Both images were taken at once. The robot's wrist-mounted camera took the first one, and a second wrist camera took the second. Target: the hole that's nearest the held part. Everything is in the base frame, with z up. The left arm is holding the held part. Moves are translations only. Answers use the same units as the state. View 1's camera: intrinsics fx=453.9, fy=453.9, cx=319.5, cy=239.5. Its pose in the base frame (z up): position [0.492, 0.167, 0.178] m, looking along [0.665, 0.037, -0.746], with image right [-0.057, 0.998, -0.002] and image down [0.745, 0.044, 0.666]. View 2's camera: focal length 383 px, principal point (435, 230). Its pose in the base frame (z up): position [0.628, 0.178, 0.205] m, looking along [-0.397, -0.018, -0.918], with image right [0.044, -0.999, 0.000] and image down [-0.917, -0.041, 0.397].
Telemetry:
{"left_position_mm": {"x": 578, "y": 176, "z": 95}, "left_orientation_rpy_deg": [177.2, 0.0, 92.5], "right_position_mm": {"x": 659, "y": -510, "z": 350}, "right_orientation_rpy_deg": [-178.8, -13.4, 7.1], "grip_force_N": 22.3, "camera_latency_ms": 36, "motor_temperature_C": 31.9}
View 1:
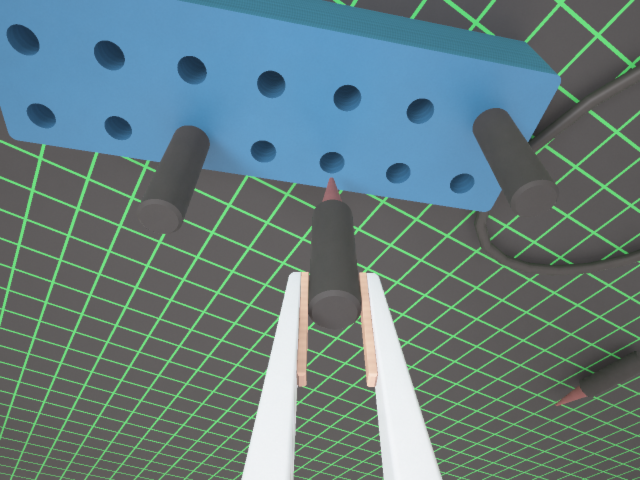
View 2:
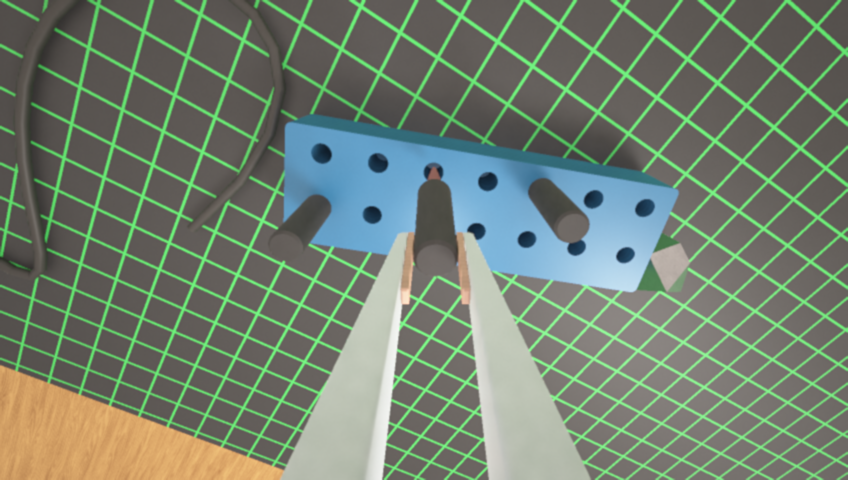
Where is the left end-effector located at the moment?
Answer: {"x": 578, "y": 176, "z": 95}

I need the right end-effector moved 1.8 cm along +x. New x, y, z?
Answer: {"x": 677, "y": -510, "z": 350}

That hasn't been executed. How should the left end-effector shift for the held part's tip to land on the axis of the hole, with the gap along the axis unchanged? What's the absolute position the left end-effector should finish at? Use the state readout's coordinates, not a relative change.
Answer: {"x": 575, "y": 176, "z": 95}
